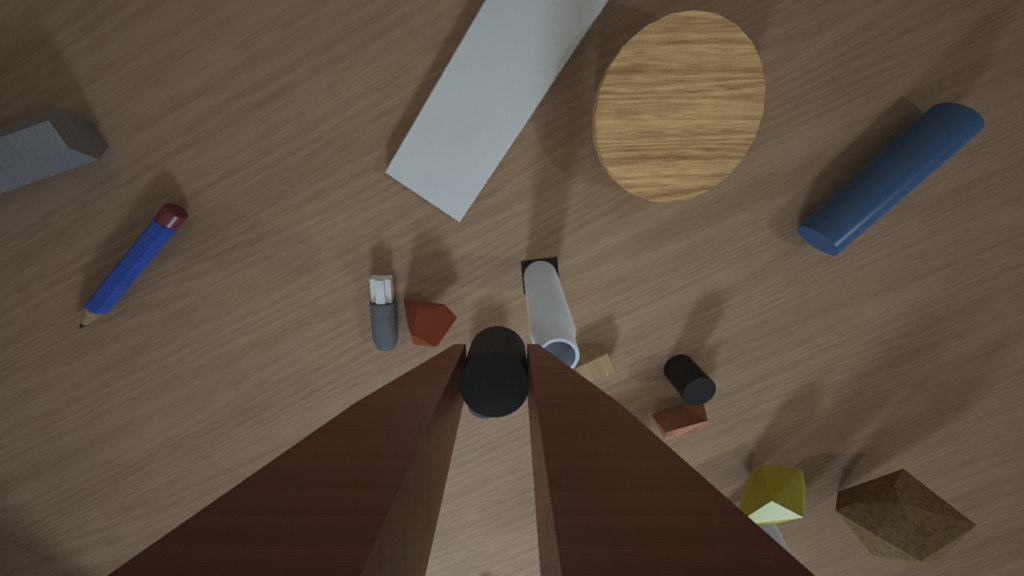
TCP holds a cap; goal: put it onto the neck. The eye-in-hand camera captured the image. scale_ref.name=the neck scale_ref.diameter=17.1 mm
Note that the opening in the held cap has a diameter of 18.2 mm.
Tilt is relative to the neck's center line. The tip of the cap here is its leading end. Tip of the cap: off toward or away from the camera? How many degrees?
Away, 11.2°
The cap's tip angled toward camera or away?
away
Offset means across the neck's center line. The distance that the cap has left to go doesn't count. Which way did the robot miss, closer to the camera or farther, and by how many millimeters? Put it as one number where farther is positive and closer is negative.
-5.5 mm
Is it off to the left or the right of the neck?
left
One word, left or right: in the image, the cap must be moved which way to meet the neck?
right
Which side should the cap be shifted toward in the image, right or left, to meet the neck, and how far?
Right, 23.5 mm
